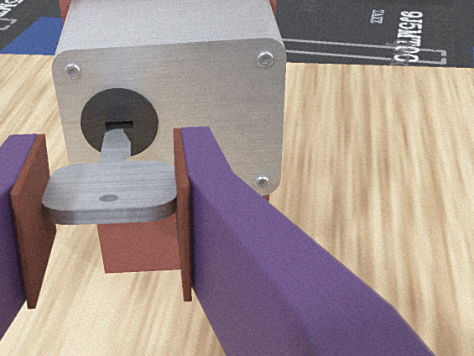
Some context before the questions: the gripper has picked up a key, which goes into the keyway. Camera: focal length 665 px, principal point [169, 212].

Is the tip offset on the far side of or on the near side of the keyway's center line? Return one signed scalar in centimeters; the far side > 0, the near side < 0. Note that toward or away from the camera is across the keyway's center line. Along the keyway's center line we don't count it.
+0.11
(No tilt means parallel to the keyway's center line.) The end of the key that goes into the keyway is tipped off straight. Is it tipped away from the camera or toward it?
away
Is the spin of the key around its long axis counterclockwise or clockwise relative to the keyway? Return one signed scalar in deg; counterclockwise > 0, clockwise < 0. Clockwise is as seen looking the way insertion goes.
-2
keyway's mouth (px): [119, 125]
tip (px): [119, 132]
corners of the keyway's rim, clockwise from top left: [104, 122], [132, 120], [133, 127], [106, 129]
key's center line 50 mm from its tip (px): [109, 204]
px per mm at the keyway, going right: 3.7
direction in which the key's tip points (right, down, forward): [-0.03, -0.40, 0.92]
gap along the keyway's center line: 0.21 cm
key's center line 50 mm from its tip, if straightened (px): [106, 256]
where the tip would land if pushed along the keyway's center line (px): [119, 128]
